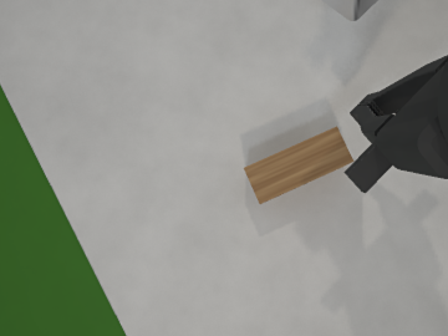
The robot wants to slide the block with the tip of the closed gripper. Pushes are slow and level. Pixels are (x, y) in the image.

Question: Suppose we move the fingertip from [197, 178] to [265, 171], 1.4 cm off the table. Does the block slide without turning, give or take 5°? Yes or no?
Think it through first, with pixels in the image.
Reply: In the image, it goes mostly right.
The center of mass is at [296, 167].
The push's line passes through the center of mass.
Pushing right, through the center of mass, slides it with almost no turn.
Answer: Yes
